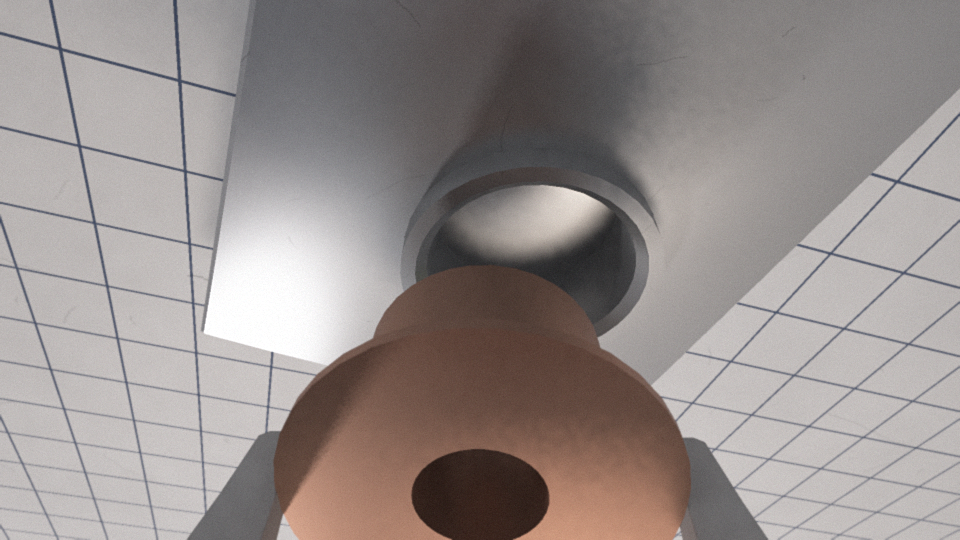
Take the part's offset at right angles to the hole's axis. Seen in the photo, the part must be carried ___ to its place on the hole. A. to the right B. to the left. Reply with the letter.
A

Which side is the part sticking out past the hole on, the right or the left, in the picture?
left

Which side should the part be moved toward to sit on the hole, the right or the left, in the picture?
right

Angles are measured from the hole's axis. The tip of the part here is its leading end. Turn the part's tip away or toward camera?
toward

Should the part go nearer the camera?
Yes

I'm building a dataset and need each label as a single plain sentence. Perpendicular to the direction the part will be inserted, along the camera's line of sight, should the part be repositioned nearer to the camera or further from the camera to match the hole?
It should be repositioned nearer to the camera.

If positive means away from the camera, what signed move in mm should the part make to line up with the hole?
-4.3 mm
